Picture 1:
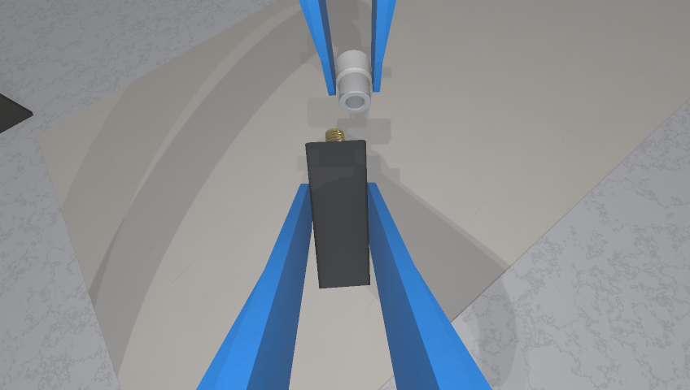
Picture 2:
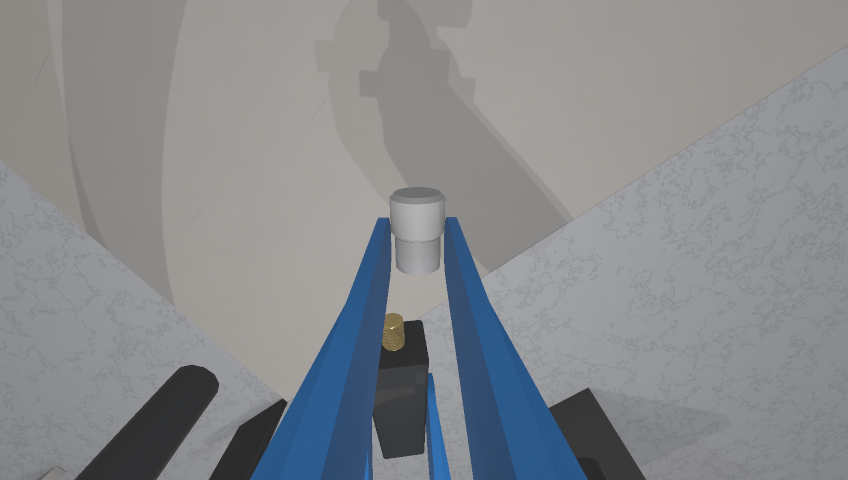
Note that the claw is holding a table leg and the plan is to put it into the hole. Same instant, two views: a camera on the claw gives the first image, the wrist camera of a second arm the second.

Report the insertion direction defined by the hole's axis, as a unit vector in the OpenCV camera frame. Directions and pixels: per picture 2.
[0.00, -0.93, -0.37]
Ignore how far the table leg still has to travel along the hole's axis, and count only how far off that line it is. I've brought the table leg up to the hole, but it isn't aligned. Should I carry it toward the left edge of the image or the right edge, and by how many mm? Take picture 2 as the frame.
The right edge, 12 mm
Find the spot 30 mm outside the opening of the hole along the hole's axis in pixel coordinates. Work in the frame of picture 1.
x=357, y=149
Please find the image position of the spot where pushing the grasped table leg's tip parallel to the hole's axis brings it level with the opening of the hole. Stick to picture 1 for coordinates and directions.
x=334, y=98
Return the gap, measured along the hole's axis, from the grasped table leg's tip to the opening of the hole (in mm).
23
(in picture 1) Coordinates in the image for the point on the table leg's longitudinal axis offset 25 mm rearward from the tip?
x=337, y=177
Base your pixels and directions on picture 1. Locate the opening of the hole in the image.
x=355, y=103
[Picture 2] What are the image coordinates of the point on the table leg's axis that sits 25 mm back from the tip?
x=395, y=364
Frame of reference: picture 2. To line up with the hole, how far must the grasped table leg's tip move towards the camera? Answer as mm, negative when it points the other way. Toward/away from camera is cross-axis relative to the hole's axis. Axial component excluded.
-5
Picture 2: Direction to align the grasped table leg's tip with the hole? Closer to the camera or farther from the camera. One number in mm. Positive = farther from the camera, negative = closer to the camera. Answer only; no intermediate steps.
5
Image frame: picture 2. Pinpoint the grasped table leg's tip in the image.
x=391, y=319
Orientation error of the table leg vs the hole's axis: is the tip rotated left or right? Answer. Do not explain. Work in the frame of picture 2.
left
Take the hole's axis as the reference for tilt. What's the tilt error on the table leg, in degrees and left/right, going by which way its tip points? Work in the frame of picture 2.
2° left
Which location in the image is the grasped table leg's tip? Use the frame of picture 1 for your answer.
x=334, y=133
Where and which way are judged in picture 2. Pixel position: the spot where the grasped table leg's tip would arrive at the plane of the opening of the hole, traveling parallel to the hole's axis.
x=389, y=271
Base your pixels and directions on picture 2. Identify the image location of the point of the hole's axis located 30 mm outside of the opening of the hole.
x=418, y=326
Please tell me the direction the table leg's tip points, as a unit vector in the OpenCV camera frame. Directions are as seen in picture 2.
[-0.04, -0.90, -0.42]
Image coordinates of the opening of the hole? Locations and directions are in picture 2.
x=418, y=265
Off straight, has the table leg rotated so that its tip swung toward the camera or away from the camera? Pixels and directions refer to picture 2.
Toward the camera
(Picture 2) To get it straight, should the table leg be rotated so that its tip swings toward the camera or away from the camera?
Away from the camera
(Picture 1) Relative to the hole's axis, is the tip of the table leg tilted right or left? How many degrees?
2° left
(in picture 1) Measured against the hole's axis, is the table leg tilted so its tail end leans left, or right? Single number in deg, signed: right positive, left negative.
2
